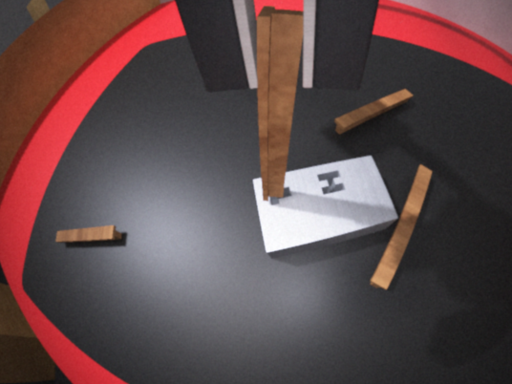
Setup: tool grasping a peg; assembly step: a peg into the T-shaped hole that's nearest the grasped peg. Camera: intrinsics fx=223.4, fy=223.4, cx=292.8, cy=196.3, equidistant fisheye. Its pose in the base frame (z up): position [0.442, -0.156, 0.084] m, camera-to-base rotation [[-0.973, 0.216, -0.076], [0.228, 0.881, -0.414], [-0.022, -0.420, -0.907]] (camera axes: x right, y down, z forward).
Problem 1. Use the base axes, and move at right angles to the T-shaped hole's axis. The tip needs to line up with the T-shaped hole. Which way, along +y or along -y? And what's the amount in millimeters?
0.5 mm -y

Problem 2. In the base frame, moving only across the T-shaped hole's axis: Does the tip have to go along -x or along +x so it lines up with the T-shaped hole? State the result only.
-x

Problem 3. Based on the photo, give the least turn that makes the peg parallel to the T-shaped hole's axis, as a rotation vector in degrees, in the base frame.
[0, 7, 0]

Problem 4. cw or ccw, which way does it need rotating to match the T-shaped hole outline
ccw

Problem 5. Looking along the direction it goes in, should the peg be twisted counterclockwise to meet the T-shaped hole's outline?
Yes.

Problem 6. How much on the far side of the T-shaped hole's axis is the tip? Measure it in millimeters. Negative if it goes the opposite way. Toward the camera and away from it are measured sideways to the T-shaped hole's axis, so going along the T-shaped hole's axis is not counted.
-0.6

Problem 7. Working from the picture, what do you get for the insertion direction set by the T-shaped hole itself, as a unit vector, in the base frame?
[0.00, 0.00, -1.00]

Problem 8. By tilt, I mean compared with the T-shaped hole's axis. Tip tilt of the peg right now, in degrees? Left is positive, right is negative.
+7°

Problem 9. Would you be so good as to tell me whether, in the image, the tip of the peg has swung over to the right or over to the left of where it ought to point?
It has swung 7° over to the left.

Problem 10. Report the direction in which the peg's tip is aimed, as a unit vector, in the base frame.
[0.12, 0.01, -0.99]

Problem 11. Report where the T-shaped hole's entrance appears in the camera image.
[280, 193]

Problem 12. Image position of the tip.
[273, 192]

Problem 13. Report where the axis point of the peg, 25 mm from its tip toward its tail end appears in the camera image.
[274, 164]

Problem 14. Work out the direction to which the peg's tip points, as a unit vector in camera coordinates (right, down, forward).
[-0.09, 0.45, 0.89]

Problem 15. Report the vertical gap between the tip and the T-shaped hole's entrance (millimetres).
3.1

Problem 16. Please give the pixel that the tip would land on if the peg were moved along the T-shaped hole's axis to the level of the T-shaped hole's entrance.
[274, 195]

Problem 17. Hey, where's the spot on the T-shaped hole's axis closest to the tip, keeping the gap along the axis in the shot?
[279, 190]

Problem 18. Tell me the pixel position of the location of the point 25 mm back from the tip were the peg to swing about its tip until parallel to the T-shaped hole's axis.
[267, 165]
